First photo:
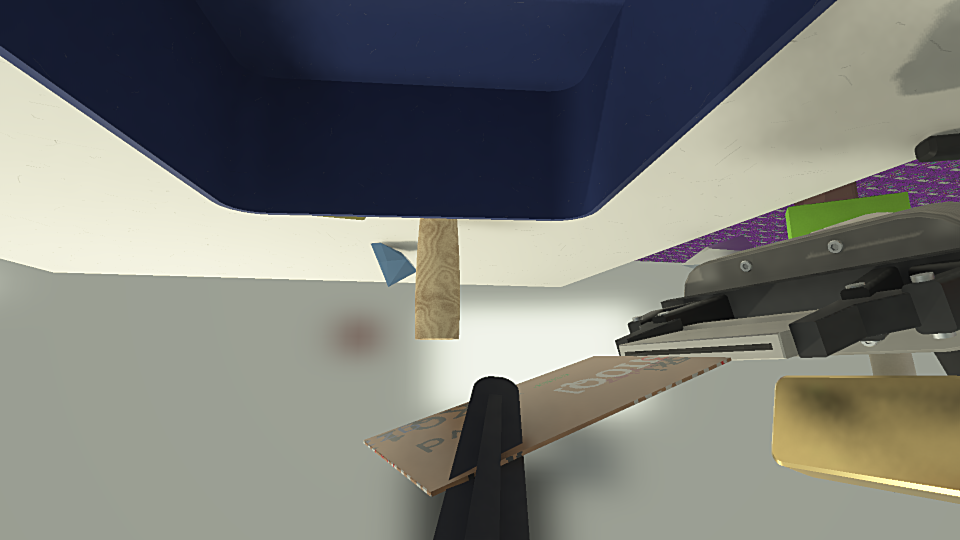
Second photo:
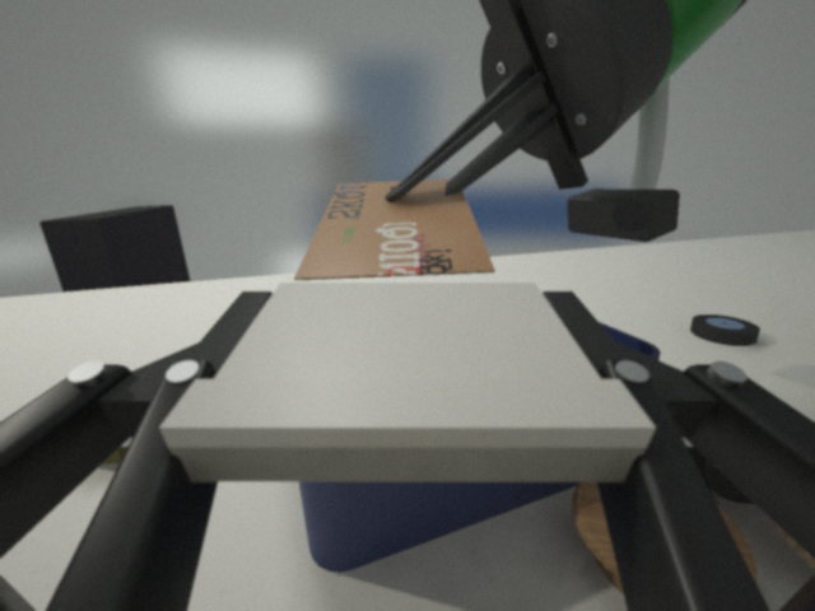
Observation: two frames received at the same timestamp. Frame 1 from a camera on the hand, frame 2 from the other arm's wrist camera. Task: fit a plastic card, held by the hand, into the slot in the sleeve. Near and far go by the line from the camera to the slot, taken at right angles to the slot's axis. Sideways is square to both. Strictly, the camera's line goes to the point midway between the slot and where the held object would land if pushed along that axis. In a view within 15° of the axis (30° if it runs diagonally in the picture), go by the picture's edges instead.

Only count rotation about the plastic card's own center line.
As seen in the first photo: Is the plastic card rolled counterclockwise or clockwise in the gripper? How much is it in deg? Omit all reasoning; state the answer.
30 degrees counterclockwise
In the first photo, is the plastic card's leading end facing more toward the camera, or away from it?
Away
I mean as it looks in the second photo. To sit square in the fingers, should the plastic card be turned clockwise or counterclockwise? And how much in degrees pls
30 degrees counterclockwise
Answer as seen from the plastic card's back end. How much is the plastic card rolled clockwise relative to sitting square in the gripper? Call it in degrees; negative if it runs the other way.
-30
